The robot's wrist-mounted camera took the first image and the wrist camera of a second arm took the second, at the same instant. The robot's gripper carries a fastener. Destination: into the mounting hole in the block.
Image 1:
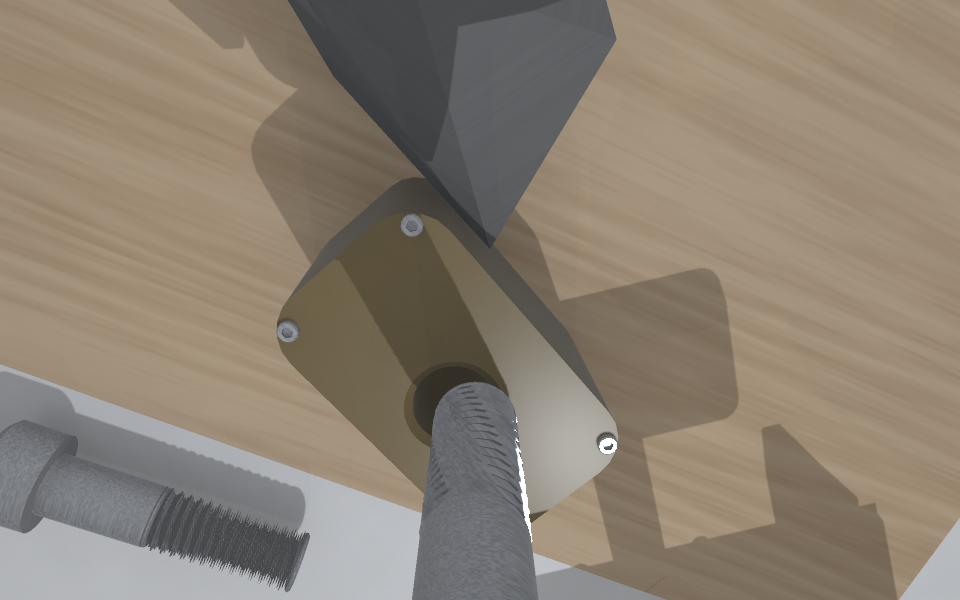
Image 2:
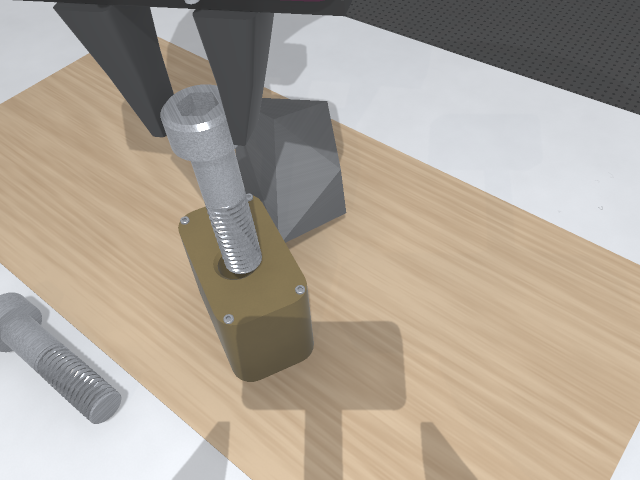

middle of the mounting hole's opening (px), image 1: (454, 408)
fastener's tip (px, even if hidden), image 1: (475, 417)
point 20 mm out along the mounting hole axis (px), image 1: (456, 449)
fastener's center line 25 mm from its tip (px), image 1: (475, 472)
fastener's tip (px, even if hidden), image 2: (243, 260)
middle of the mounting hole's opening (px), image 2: (236, 261)
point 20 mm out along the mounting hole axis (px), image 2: (230, 236)
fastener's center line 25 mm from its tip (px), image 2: (234, 227)
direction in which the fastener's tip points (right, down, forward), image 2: [0.09, 0.67, 0.74]
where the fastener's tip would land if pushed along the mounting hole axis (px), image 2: (244, 264)
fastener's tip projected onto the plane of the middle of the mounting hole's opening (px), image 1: (474, 411)
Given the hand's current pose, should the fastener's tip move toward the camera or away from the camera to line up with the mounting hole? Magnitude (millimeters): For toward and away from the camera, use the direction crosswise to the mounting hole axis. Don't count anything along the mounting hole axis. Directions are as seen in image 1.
toward, 1.2 mm
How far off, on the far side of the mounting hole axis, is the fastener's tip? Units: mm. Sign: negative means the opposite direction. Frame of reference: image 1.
1.2
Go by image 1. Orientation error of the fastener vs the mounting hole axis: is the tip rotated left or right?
right
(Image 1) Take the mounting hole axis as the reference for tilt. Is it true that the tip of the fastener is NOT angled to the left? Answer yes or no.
yes
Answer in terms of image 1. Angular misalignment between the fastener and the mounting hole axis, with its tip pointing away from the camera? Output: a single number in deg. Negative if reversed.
1
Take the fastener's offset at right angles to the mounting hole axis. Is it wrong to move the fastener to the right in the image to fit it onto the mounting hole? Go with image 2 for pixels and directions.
Yes
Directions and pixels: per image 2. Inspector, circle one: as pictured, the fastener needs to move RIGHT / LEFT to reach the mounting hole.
Left
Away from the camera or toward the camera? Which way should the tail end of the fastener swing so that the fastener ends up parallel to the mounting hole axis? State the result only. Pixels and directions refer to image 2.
toward
